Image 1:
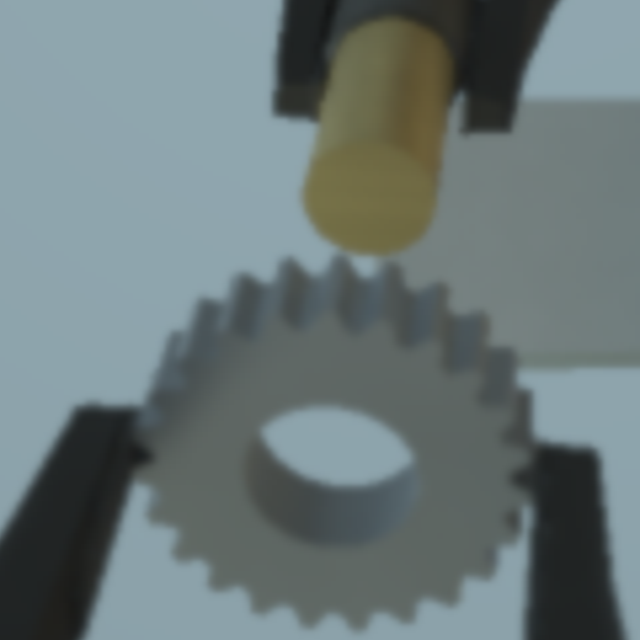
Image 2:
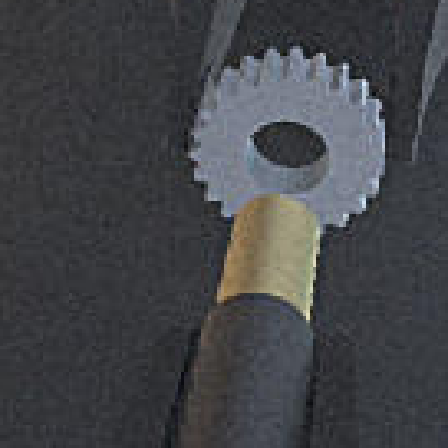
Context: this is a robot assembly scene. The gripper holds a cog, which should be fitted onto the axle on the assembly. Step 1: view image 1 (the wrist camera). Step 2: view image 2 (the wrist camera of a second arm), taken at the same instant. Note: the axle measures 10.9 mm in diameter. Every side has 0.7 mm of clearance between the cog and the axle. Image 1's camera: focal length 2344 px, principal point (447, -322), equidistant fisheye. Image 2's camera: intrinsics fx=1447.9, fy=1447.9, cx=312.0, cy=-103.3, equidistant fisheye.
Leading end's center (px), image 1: (342, 418)
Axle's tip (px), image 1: (368, 199)
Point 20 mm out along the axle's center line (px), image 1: (341, 336)
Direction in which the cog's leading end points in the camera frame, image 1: [0.07, -0.29, 0.96]
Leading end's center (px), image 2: (287, 158)
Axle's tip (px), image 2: (276, 231)
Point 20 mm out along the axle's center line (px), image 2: (289, 154)
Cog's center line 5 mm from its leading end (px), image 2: (289, 140)
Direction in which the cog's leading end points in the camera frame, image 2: [-0.07, 0.34, -0.94]
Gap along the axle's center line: 0.0254 m
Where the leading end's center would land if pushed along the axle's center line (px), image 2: (270, 254)
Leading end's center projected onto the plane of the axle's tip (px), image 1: (375, 237)
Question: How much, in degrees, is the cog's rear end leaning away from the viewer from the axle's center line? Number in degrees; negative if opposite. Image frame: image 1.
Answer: -1.2
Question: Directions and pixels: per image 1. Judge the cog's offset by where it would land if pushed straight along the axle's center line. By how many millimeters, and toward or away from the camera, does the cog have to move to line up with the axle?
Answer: 3.5 mm toward the camera.
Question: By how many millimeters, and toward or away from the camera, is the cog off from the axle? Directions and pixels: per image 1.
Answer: 3.5 mm away from the camera.
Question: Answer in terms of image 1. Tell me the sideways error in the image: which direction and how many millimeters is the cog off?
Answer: Right, 1.1 mm
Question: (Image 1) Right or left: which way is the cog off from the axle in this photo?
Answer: It's off to the right.
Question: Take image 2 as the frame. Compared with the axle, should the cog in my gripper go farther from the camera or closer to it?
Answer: It should go closer to the camera.
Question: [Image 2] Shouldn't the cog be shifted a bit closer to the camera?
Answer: Yes
